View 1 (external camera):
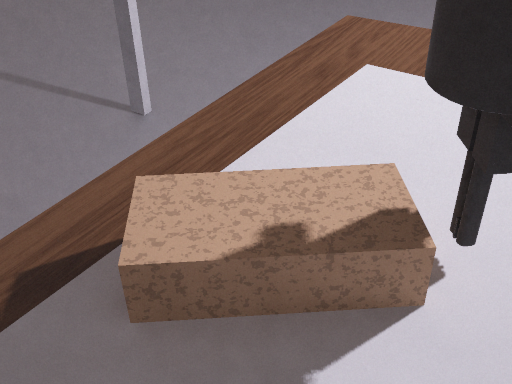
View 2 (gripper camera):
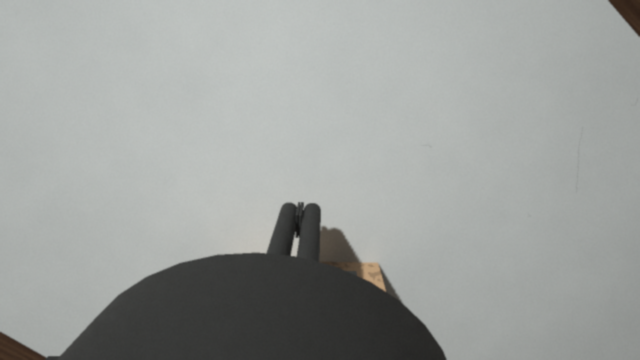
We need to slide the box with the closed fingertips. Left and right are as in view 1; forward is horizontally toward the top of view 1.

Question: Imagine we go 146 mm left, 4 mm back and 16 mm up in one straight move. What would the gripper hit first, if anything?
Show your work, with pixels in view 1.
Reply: Path of the gripper's tip: (462, 237) to (209, 224)
Height above the table: 12 mm to 28 mm
After 28 mm, a finger hits the box at (412, 221).
Answer: The box
